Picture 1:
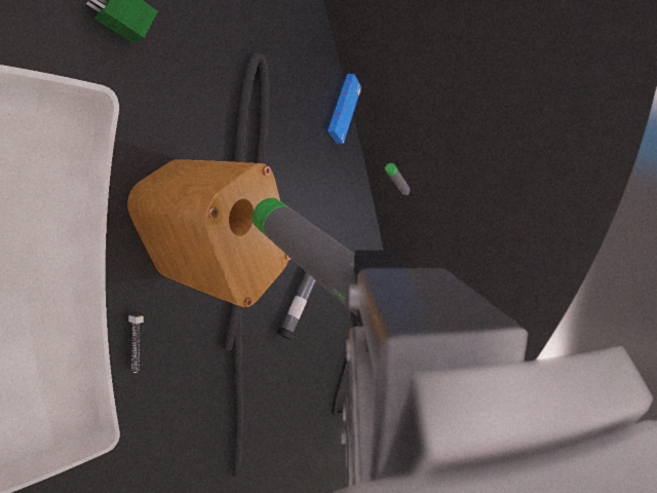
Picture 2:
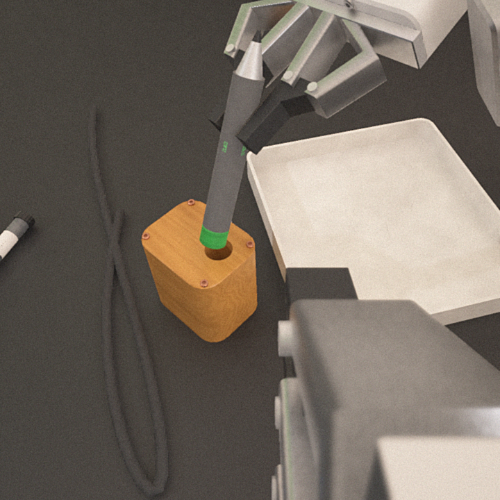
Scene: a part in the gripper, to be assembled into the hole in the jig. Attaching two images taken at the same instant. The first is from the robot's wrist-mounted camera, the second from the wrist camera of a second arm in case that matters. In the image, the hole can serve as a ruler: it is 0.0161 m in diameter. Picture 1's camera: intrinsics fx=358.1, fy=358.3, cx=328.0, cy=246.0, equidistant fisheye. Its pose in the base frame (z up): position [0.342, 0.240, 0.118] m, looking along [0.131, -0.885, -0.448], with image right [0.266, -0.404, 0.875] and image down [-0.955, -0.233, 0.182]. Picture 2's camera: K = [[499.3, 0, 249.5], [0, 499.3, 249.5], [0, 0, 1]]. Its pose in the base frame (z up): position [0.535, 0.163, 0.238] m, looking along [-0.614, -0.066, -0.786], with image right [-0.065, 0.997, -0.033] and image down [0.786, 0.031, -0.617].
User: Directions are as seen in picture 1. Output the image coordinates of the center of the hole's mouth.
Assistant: [241, 217]

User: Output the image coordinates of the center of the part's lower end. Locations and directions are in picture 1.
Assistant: [266, 213]

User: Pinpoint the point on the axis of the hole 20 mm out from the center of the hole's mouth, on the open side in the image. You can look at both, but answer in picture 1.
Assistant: [279, 224]

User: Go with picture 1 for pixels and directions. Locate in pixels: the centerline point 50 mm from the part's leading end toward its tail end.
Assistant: [343, 274]

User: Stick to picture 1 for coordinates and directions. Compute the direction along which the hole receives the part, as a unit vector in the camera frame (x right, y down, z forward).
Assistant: [-0.88, -0.18, 0.45]

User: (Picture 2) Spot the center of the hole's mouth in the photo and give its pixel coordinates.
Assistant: [218, 249]

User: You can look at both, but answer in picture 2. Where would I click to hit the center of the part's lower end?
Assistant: [212, 242]

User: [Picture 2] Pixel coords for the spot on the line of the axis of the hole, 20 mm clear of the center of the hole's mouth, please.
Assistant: [215, 225]

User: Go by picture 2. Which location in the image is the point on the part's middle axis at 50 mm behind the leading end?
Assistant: [231, 157]

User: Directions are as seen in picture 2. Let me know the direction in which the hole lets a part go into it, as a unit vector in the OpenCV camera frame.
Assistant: [0.03, 0.62, 0.79]

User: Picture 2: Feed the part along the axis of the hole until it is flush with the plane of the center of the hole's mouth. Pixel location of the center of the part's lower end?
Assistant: [214, 254]

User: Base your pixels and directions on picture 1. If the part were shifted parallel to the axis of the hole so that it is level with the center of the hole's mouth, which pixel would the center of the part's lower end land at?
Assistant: [247, 210]

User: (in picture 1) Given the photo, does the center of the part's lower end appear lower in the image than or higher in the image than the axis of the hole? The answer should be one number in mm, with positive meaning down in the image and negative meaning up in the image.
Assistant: -3.5

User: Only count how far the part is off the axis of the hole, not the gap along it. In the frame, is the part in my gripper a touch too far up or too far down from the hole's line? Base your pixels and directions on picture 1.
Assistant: up

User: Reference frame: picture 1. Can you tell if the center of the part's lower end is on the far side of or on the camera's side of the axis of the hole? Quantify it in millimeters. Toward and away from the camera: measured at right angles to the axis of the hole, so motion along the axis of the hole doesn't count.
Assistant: far side, 2.9 mm

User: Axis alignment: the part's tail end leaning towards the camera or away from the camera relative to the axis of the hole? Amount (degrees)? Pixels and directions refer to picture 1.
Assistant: towards, 18.1 degrees

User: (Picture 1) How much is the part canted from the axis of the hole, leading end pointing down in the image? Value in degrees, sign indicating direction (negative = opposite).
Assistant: -17.5

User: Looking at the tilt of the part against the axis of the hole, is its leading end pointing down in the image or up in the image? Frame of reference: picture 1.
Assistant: up

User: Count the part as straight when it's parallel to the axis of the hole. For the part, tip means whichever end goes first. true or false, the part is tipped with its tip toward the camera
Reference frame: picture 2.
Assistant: true

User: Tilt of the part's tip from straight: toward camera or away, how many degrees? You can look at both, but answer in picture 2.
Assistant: Toward, 18.1°
